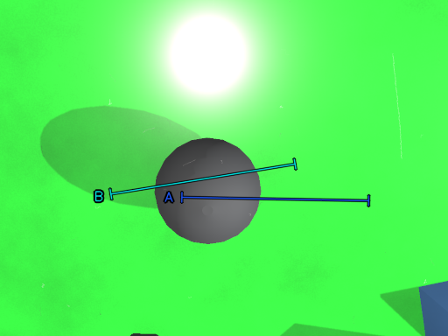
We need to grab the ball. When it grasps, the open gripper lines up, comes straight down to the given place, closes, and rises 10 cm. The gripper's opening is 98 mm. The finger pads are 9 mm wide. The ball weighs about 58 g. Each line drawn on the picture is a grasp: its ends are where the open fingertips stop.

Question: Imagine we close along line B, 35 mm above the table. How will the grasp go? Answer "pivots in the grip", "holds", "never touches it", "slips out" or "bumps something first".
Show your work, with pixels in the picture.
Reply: Open fingertips: [110, 194] and [295, 164]
Way in: clear.
The fingers overlap it by 21 mm from their tips.
Width at the pads: 54 mm
Once gripped, the pads press on it about 20° from head-on.
Weight: about 58 g
Center of mass: [207, 191], 9 mm horizontally from the middle of where it's gripped
The pads can hold that.
Answer: holds
